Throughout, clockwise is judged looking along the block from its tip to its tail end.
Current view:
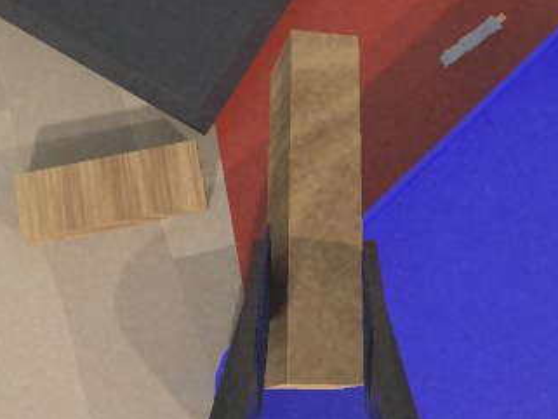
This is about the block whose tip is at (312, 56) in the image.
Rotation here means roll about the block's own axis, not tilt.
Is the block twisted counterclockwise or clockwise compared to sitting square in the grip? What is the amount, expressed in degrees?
13 deg counterclockwise
